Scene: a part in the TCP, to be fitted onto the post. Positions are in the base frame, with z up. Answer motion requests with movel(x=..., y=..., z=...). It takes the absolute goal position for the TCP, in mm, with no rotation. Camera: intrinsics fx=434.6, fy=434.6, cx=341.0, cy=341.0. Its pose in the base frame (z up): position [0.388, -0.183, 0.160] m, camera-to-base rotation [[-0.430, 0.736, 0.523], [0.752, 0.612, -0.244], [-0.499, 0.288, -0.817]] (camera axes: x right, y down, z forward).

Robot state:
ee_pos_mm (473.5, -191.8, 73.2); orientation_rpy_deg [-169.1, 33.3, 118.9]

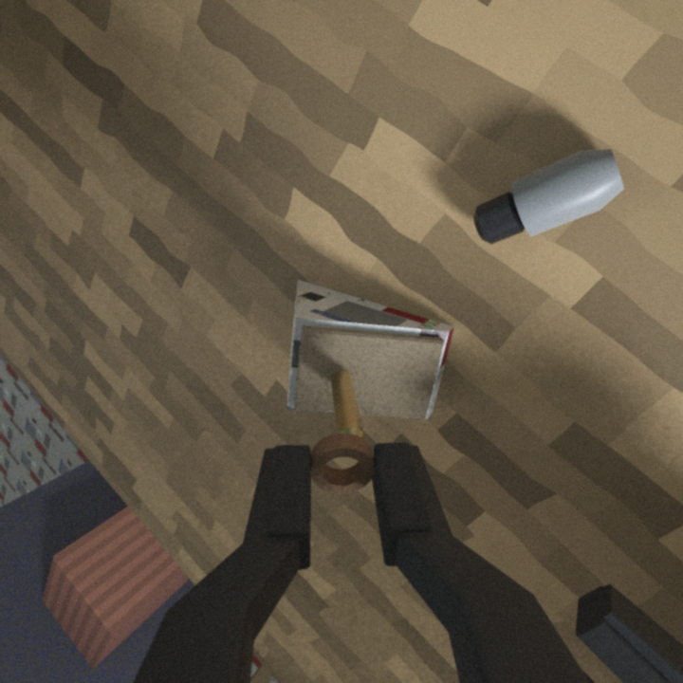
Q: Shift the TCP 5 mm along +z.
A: movel(x=473.5, y=-191.8, z=78.2)
